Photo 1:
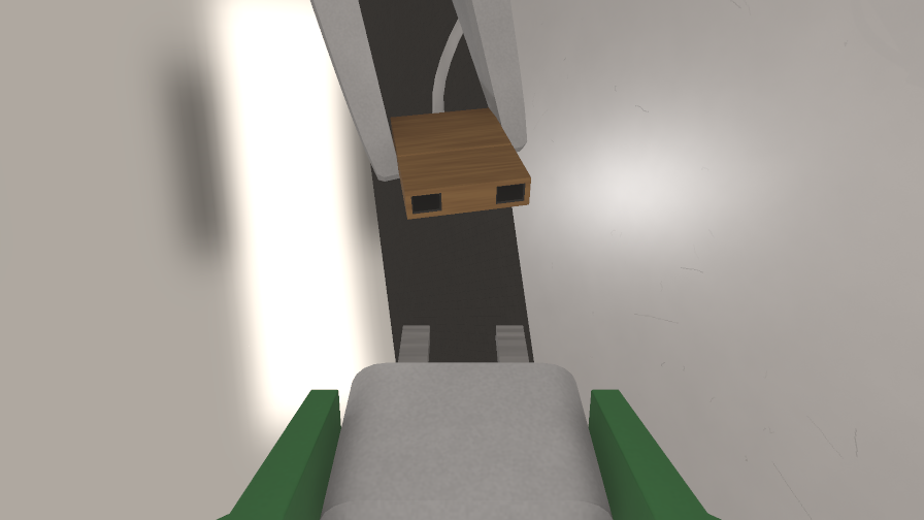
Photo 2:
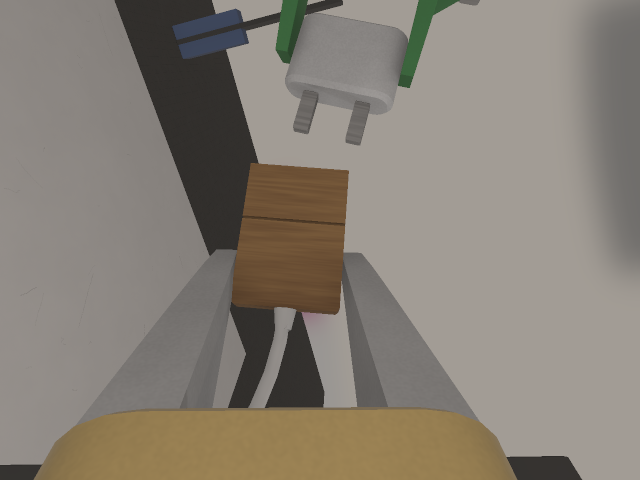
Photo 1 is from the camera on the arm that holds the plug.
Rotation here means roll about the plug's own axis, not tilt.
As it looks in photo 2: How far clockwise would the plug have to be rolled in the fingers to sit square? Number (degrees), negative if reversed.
0.0
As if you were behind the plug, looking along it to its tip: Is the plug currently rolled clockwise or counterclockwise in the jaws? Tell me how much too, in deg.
0.0 deg
